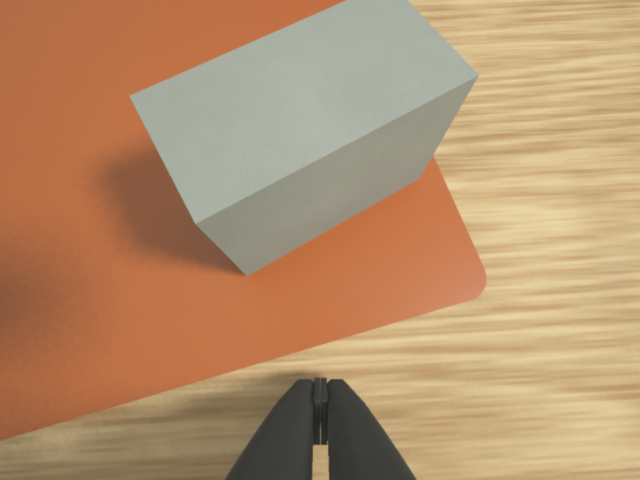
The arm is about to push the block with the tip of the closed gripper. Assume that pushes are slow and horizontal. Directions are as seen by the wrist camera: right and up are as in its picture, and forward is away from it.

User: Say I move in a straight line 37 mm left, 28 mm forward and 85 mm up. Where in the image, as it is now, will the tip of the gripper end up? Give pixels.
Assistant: (235, 171)

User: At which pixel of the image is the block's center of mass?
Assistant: (309, 147)

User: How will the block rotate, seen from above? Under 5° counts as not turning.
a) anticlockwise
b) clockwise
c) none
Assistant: b
